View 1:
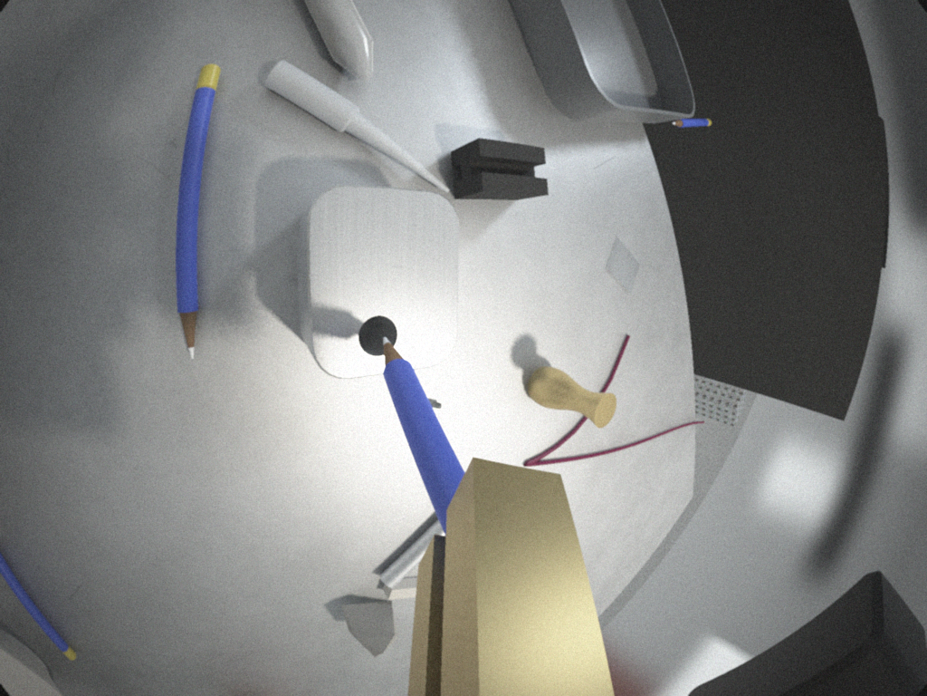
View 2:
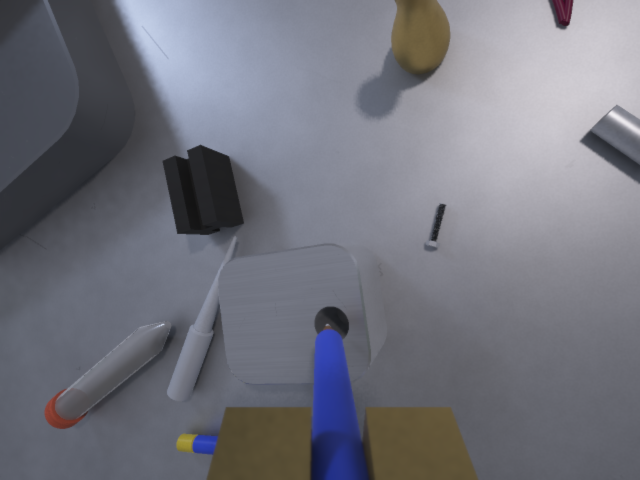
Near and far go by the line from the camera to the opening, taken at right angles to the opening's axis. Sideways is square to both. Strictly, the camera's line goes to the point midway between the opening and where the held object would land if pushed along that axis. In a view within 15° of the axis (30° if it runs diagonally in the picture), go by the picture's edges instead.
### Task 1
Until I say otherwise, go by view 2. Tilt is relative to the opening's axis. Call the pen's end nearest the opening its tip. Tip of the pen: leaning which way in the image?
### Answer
Left
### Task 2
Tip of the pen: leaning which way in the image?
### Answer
Left
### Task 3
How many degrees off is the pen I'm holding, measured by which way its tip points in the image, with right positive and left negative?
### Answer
-20°
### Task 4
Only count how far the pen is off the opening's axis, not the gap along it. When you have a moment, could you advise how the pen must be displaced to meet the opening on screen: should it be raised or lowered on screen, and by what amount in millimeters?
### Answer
Lowered, 0.7 mm
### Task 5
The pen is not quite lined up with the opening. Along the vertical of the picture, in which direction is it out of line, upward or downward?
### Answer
Upward
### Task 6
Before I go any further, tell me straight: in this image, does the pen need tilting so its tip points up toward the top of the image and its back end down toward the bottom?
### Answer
No
